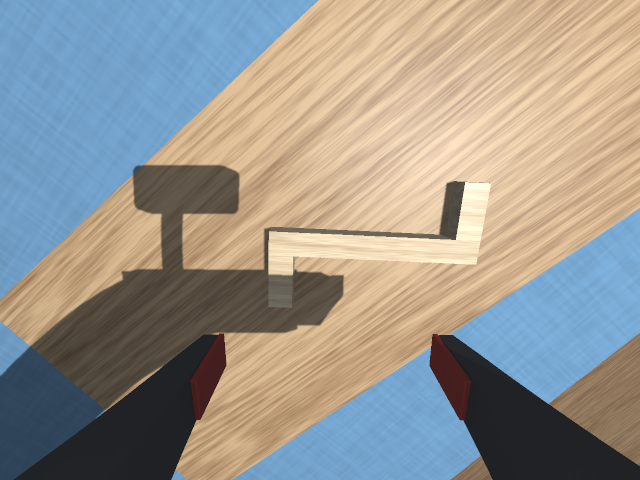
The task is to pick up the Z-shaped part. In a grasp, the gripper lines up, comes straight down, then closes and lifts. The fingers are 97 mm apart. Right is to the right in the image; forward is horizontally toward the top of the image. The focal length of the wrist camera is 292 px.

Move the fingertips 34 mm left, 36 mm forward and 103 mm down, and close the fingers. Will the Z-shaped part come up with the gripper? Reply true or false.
false

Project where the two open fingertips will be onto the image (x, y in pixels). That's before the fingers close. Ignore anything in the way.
(219, 230) and (343, 231)

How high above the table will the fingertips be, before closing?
9 mm

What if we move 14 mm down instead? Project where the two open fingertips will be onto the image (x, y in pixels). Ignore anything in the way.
(234, 332) and (420, 333)

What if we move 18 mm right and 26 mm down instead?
(272, 321) and (446, 322)

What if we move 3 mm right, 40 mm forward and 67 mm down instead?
(256, 235) and (402, 235)

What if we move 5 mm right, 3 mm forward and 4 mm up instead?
(232, 348) and (444, 348)
